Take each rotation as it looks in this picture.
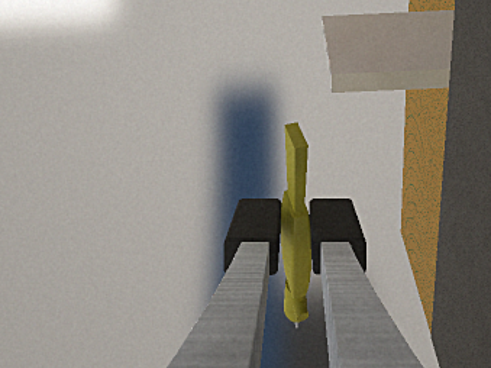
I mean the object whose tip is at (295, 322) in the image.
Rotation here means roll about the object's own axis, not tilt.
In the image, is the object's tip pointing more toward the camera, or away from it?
Away
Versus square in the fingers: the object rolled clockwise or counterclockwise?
Counterclockwise
